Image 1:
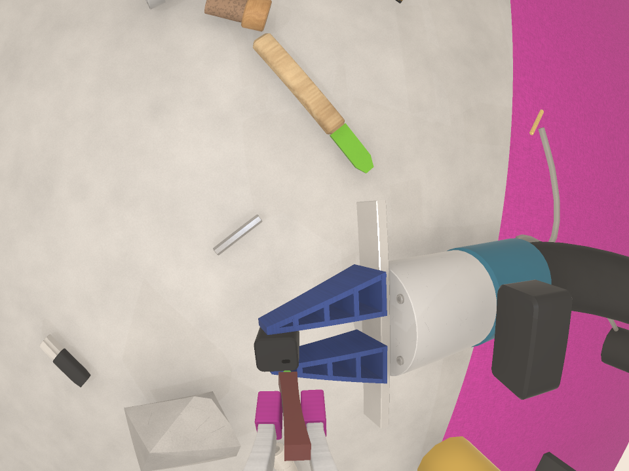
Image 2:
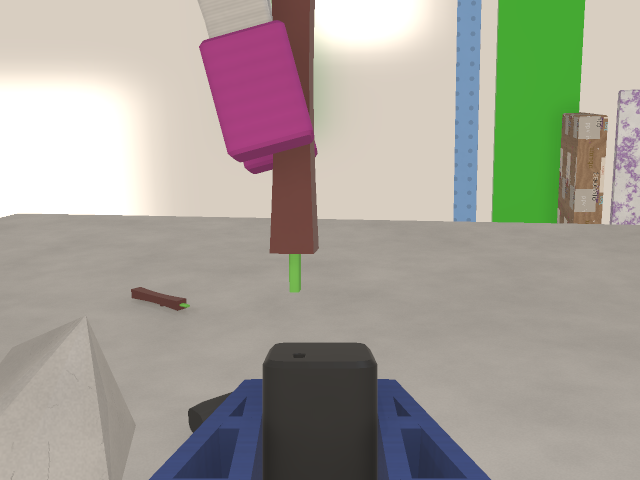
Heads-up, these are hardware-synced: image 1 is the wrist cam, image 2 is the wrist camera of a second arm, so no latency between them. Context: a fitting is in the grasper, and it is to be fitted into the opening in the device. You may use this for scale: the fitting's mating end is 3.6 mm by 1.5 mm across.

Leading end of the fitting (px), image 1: [287, 372]
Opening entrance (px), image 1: [286, 361]
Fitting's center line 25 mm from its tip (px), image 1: [290, 402]
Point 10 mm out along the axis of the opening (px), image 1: [284, 371]
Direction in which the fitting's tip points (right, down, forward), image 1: [-0.13, -0.07, 0.99]
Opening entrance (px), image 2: [299, 355]
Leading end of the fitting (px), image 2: [295, 290]
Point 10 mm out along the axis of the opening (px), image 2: [299, 288]
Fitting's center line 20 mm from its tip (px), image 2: [294, 154]
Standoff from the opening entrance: 10 mm
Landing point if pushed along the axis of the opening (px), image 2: [295, 356]
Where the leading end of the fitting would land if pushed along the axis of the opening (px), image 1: [287, 362]

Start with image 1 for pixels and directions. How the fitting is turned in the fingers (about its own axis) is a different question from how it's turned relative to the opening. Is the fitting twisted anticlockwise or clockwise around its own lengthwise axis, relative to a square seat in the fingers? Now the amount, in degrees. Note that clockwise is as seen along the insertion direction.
Can't tell exactly from this view: somewhere between 18° clockwise and 12° anticlockwise. I'd look again from closer, or from another side.

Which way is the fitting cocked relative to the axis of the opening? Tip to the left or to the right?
Left

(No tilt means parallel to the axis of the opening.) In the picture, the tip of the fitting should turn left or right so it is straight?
right

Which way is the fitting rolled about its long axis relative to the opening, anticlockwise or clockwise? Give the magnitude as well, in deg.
Can't tell exactly from this view: probably between 12° clockwise and 18° anticlockwise. I'd look again from closer, or from another side.

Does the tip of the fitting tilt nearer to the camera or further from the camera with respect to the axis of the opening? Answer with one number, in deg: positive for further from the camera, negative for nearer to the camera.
1

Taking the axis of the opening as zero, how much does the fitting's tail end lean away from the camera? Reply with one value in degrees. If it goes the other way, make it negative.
-1

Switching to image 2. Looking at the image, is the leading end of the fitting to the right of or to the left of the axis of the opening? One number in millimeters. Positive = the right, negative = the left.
-1

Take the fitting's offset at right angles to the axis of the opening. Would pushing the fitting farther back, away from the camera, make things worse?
No
